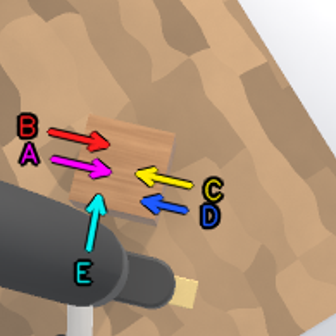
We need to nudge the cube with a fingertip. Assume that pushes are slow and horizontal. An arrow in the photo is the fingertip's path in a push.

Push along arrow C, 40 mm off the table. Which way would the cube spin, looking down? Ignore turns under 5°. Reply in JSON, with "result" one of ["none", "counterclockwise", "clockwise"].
{"result": "none"}
